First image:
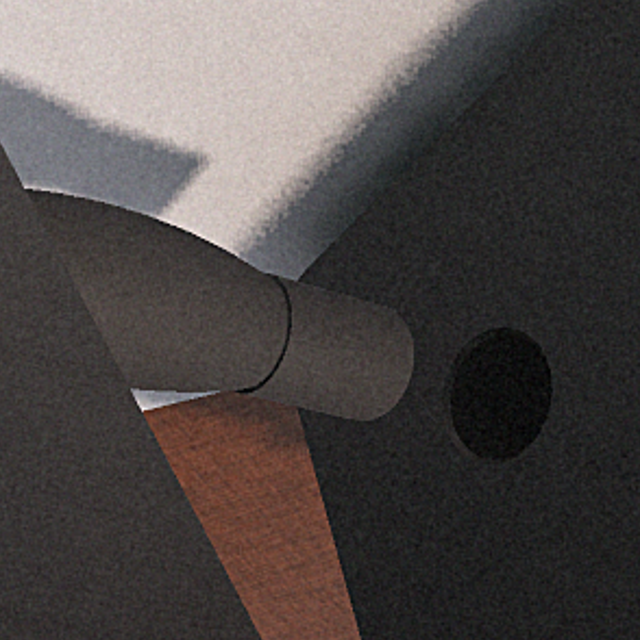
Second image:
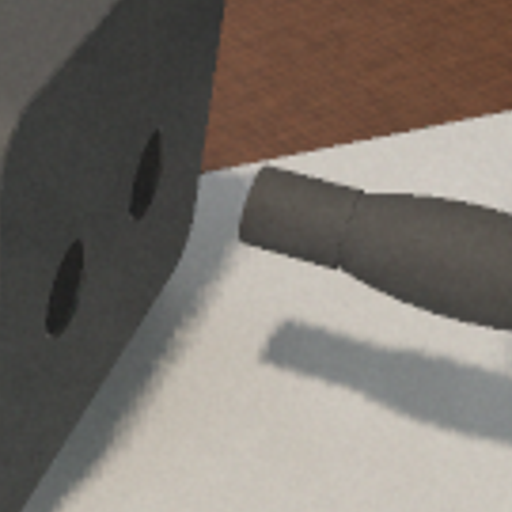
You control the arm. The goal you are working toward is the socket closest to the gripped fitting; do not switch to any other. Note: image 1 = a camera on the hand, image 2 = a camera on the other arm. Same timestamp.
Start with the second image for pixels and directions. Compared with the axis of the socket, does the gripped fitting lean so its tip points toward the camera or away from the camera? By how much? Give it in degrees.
0.0 deg
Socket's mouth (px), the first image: [494, 395]
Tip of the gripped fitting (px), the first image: [373, 363]
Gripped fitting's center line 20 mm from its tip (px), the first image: [220, 324]
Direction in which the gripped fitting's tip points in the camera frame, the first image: [0.90, 0.23, 0.38]
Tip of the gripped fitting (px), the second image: [251, 203]
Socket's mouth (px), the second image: [148, 175]
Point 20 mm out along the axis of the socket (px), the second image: [265, 207]
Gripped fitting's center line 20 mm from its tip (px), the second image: [375, 237]
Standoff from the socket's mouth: 17.7 mm
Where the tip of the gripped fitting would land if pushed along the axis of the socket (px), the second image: [148, 175]
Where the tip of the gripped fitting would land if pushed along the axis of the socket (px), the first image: [494, 395]
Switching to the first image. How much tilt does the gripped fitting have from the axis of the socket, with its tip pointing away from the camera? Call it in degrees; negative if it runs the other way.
0.0
